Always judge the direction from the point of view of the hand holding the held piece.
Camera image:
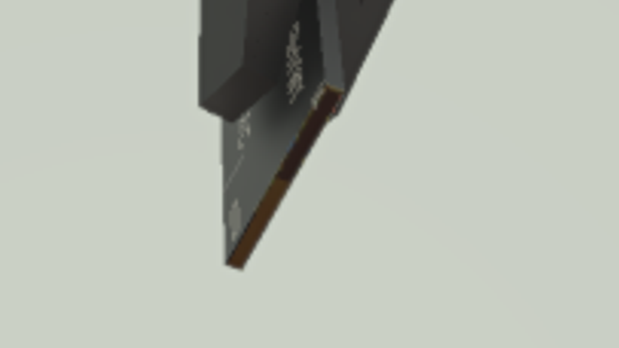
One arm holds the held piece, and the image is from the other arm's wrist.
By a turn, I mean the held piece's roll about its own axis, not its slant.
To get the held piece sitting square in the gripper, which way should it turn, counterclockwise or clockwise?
counterclockwise
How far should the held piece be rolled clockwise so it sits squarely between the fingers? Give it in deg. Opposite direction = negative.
-6
